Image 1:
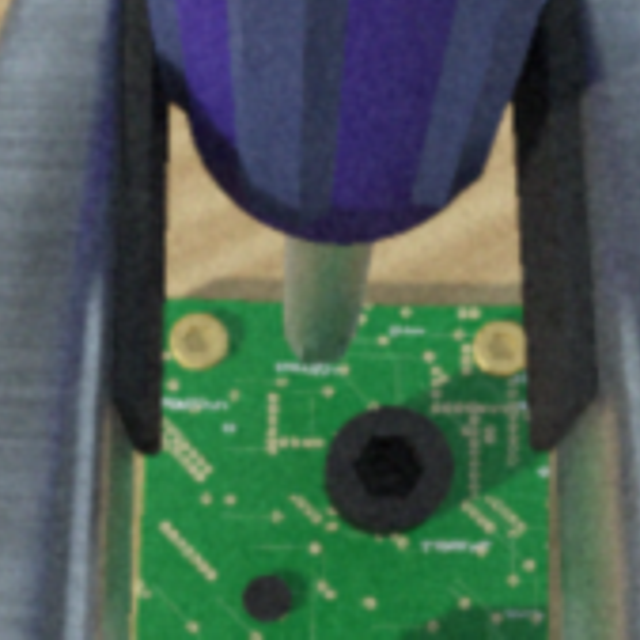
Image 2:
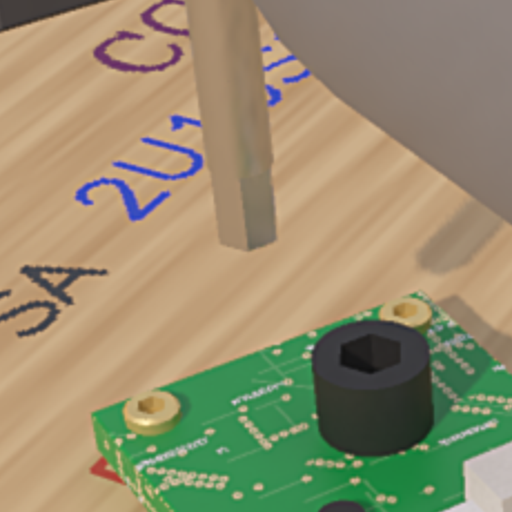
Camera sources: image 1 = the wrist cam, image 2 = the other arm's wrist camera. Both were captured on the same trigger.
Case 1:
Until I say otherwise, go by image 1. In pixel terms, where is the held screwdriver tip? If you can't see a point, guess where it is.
x=319, y=335
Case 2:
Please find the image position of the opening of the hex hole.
x=389, y=466
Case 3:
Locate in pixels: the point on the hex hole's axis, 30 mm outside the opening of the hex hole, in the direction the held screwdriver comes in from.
x=408, y=423
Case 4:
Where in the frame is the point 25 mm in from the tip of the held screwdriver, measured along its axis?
x=325, y=277
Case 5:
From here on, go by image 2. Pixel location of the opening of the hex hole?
x=370, y=353
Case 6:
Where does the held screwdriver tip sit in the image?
x=249, y=236
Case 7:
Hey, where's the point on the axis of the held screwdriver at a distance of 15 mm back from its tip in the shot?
x=235, y=121
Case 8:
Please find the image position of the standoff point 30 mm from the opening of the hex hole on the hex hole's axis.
x=351, y=128
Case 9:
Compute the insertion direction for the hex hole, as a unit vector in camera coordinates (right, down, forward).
[-0.02, 0.77, 0.63]
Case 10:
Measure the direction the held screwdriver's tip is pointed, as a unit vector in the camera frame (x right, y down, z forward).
[-0.02, 0.77, 0.63]
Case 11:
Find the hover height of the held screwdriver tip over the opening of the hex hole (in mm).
12.5
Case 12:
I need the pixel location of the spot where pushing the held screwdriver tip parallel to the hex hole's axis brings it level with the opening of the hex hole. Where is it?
x=259, y=326
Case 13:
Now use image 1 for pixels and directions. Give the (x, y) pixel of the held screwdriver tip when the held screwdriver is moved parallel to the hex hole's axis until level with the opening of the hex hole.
x=317, y=358
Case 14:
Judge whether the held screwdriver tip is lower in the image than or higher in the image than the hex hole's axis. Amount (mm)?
12.2 mm higher
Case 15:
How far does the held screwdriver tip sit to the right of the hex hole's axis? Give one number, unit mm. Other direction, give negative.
-7.6
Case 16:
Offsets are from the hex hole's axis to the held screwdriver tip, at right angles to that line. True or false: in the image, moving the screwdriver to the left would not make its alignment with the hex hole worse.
False
